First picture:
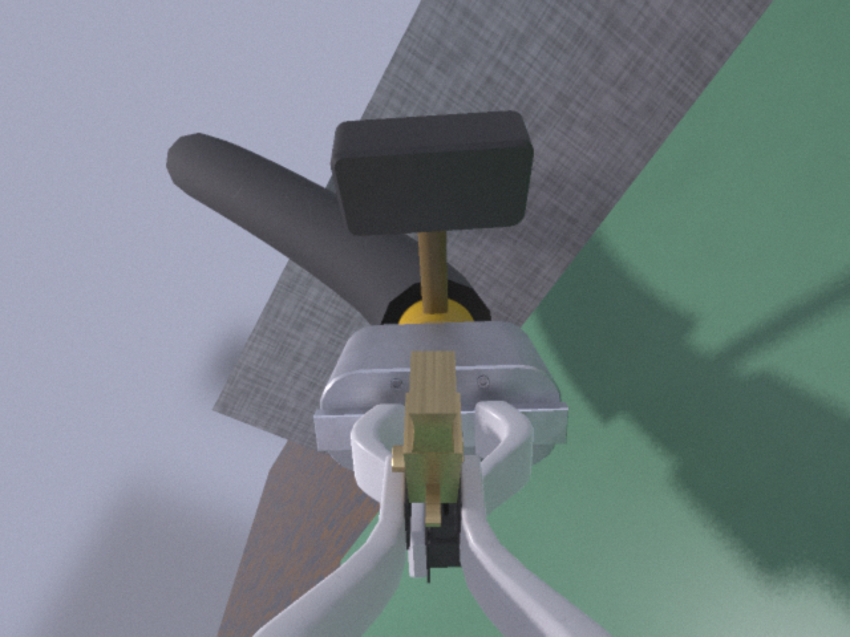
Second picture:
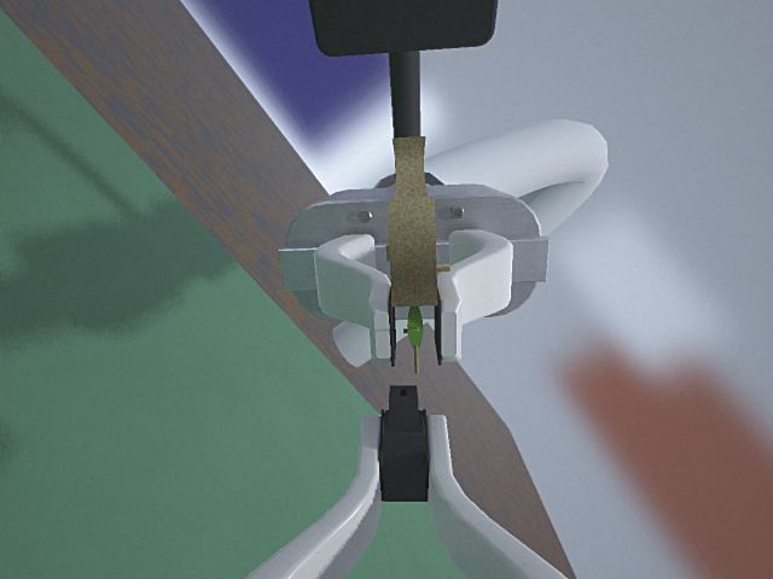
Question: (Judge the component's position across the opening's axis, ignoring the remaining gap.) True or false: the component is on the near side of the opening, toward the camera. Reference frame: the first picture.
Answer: True
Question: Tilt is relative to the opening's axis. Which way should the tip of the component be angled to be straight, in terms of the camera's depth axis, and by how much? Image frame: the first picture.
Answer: Toward the camera, 5.9°
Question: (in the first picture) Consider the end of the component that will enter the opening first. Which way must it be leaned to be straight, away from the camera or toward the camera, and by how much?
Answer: Toward the camera, 5.9°
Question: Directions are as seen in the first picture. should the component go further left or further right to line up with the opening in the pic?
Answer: further right
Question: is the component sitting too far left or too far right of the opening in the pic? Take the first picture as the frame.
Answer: too far left
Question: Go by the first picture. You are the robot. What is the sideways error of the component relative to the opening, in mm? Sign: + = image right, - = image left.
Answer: -3.2 mm
